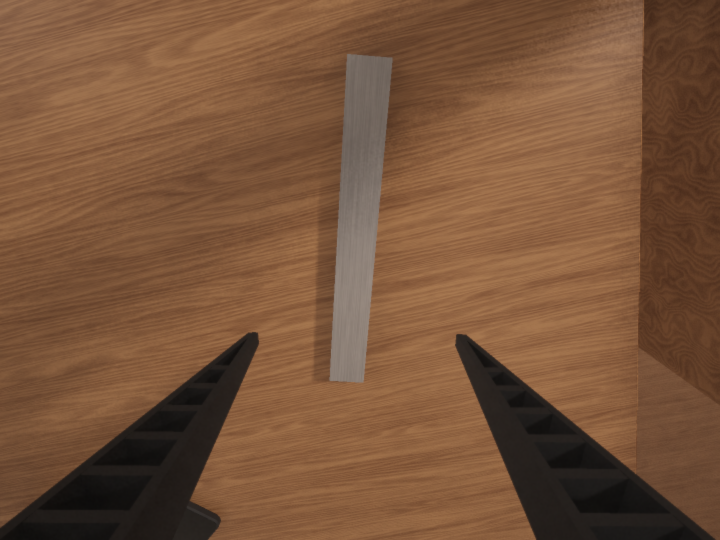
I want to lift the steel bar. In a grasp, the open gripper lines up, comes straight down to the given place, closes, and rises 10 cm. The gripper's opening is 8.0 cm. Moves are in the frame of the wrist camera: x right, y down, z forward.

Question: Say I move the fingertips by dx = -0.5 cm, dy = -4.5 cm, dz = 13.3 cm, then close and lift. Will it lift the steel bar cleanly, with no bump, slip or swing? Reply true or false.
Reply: true
